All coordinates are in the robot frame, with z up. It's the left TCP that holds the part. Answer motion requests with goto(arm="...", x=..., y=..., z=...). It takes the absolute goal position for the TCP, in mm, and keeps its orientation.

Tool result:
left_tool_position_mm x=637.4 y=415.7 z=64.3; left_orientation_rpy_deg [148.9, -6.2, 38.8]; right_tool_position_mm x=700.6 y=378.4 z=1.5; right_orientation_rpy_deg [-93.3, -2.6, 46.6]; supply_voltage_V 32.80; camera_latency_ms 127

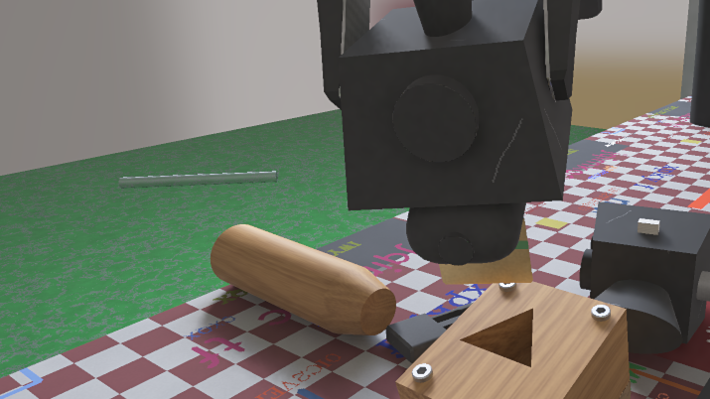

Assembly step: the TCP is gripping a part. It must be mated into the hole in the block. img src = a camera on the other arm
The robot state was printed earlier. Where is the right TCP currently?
x=700.6 y=378.4 z=1.5
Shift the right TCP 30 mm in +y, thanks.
goto(arm="right", x=700.6, y=408.4, z=1.5)
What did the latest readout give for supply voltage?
32.80 V
